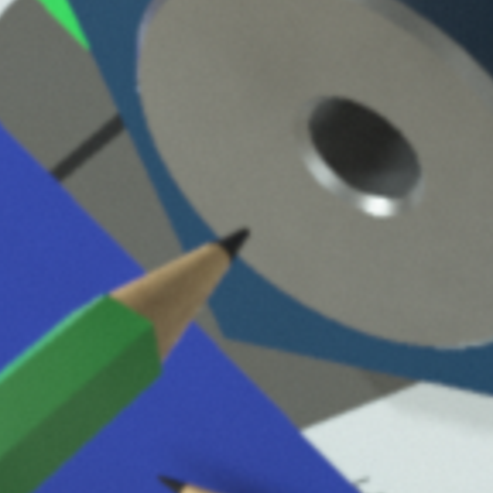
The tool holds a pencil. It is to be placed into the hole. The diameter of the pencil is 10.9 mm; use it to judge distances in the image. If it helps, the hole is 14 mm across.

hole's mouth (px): (357, 156)
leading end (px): (245, 232)
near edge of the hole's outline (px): (384, 126)
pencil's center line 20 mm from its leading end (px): (145, 319)
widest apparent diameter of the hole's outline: 129 px
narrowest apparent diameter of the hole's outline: 78 px
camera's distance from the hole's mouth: 21.8 cm
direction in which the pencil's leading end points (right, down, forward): [0.61, -0.47, 0.64]
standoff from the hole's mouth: 17 mm
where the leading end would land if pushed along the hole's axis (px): (334, 132)
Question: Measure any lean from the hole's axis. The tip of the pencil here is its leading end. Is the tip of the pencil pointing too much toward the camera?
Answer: No
